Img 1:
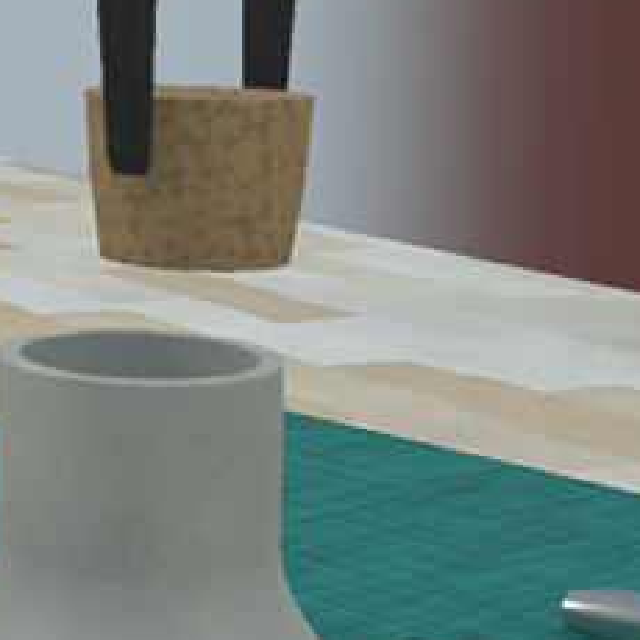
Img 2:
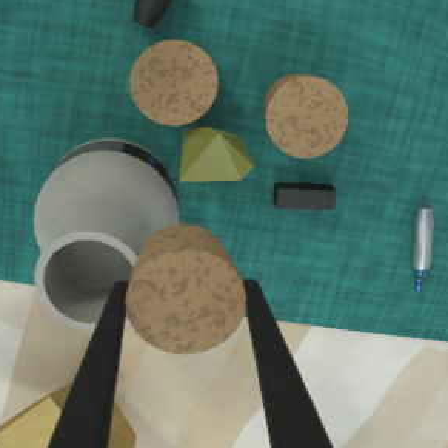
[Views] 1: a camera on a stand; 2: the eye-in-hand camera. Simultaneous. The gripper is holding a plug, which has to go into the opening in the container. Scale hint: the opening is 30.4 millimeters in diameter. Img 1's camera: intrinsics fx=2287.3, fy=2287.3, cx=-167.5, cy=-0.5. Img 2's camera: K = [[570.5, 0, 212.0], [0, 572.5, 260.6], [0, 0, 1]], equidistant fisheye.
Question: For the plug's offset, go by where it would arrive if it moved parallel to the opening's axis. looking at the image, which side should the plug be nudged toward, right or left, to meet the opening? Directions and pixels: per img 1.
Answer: left
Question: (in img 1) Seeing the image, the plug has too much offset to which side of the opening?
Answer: The right
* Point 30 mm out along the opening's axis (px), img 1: [143, 118]
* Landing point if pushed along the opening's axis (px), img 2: [182, 252]
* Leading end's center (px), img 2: [182, 264]
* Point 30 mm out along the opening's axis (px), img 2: [76, 337]
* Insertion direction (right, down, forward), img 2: [-0.06, -0.45, 0.89]
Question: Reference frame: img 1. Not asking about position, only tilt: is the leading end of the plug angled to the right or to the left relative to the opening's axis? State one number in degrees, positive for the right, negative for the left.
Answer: 0
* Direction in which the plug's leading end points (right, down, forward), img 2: [-0.08, -0.45, 0.89]
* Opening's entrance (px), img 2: [89, 283]
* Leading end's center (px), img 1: [194, 258]
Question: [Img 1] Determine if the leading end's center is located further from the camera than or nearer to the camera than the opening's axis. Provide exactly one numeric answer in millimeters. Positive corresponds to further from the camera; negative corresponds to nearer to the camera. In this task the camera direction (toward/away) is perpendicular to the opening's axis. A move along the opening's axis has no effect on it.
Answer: +30
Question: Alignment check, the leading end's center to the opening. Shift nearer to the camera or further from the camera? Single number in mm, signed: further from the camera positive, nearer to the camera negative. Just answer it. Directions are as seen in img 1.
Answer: -30
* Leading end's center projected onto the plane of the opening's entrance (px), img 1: [193, 314]
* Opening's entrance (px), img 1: [139, 354]
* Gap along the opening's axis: 8 mm
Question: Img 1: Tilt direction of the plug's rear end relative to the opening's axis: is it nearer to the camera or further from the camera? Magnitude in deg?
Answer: 1 degree further
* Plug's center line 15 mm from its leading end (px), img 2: [184, 289]
